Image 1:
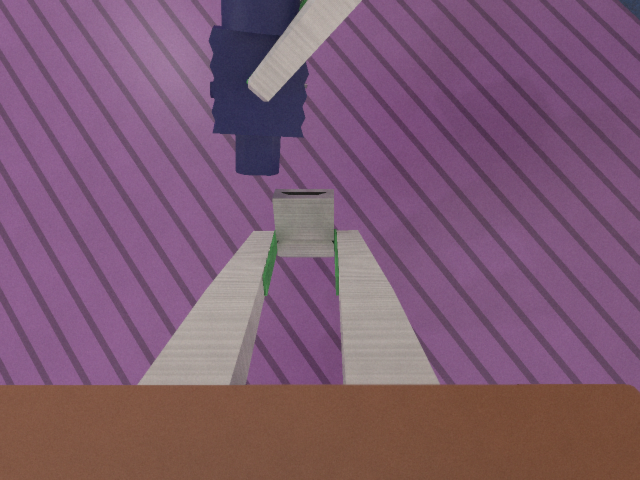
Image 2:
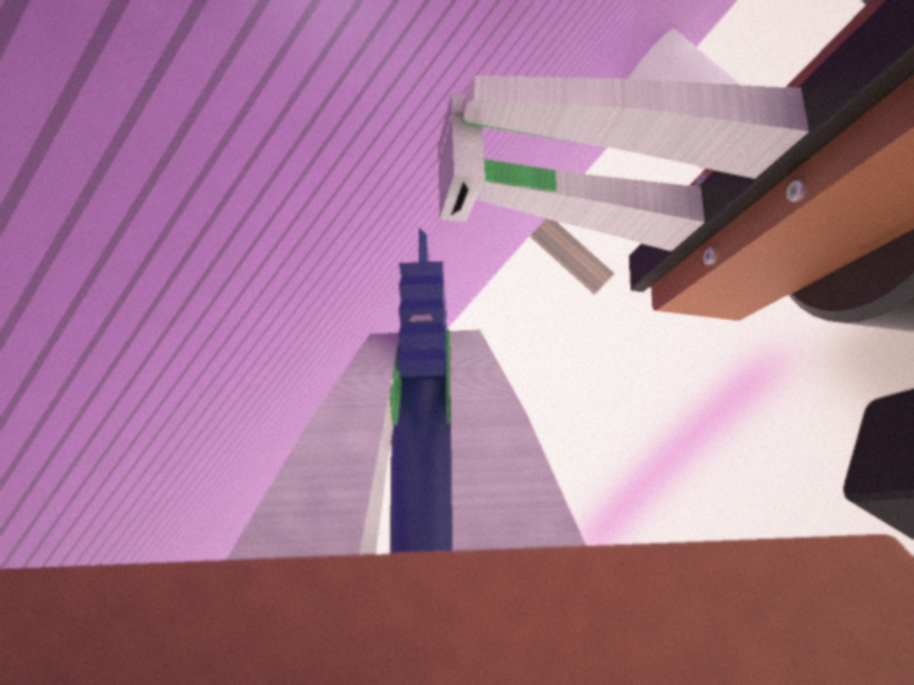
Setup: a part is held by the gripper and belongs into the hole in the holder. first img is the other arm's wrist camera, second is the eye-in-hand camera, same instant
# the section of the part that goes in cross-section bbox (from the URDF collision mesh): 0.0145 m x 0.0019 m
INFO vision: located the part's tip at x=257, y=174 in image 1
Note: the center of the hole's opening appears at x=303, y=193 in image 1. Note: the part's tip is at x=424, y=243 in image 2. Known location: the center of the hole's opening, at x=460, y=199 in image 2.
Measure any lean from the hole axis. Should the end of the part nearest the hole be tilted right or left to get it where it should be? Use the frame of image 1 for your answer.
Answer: right
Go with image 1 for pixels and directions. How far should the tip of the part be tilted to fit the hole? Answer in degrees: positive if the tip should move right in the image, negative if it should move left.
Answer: +7°
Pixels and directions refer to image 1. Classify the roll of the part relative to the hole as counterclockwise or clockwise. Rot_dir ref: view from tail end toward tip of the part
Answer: Counterclockwise
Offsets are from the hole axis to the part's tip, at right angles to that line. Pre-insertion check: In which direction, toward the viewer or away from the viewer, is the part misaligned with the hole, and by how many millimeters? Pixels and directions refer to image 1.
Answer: Away from the viewer, 9.1 mm
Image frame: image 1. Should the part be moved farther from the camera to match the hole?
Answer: No
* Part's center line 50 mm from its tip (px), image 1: x=261, y=1
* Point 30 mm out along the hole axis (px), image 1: x=299, y=97
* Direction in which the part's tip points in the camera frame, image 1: [-0.10, 0.85, 0.52]
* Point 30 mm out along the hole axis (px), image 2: x=465, y=315
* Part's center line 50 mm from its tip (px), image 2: x=426, y=426
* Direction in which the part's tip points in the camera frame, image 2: [-0.04, -0.91, 0.42]
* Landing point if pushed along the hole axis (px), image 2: x=424, y=230
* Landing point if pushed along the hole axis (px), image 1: x=258, y=185
